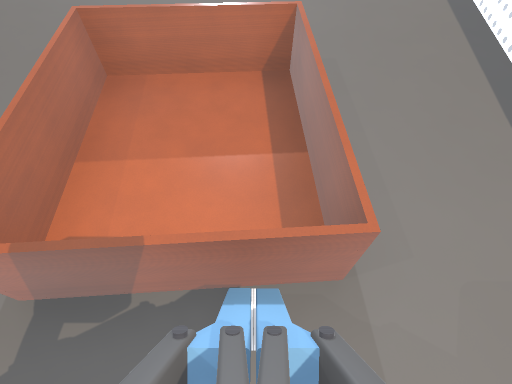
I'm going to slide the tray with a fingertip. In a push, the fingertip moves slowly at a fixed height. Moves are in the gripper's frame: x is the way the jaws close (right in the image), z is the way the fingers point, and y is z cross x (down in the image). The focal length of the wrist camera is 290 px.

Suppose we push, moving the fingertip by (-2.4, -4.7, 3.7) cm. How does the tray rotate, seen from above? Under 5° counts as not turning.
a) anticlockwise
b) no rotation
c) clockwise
b

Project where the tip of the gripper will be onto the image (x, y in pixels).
(209, 190)

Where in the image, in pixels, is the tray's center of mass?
(189, 133)

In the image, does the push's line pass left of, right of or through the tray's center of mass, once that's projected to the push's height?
Through it
